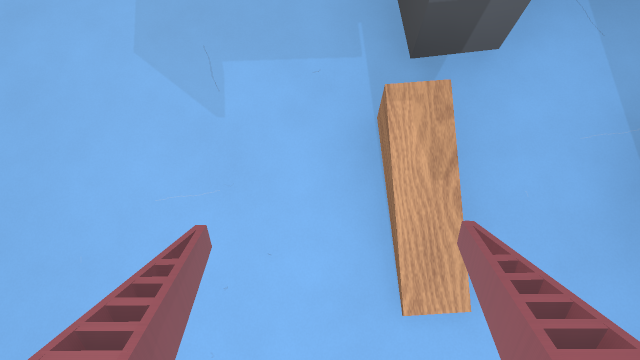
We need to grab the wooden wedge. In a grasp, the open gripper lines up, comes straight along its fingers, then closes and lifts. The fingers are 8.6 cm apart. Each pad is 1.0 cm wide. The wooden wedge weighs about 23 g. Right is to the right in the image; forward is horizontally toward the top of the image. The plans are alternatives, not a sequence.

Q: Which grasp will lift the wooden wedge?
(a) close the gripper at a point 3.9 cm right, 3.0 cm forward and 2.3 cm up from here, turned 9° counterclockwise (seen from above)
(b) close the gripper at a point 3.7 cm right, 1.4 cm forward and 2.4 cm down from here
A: (b)

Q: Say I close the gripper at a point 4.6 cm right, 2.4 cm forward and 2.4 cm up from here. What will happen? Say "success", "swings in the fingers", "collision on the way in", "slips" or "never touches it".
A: never touches it

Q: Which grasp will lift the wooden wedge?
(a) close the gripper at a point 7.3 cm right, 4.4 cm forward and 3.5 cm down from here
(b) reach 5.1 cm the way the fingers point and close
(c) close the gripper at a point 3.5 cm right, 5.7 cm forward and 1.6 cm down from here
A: (c)
